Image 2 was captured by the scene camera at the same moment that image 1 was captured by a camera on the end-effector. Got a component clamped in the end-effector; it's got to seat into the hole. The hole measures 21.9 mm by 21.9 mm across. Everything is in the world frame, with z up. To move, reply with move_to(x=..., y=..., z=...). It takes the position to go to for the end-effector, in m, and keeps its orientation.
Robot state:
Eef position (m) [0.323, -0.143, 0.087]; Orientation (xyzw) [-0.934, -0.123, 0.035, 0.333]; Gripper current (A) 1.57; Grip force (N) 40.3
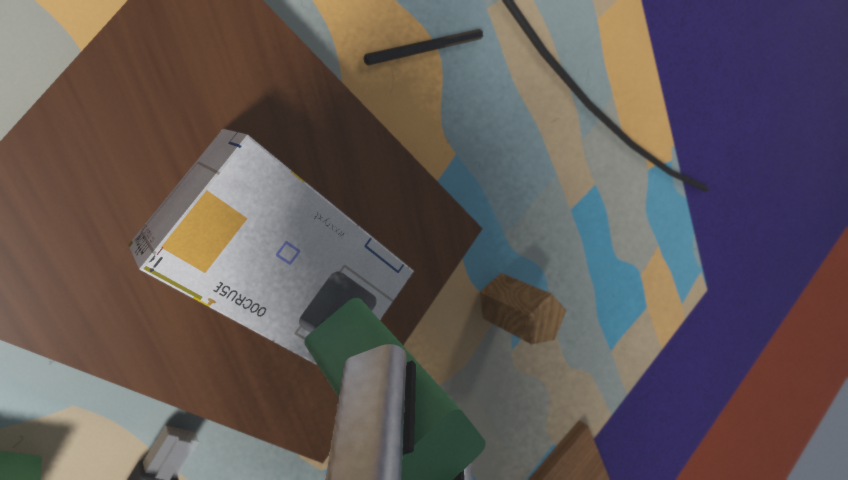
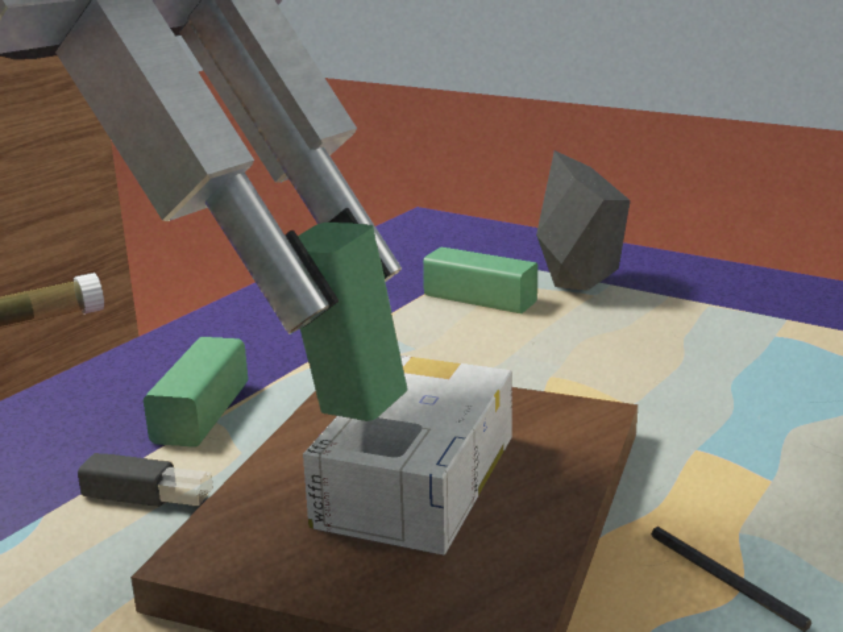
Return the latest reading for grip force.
40.3 N

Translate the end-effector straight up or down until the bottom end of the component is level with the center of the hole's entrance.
move_to(x=0.323, y=-0.143, z=0.075)
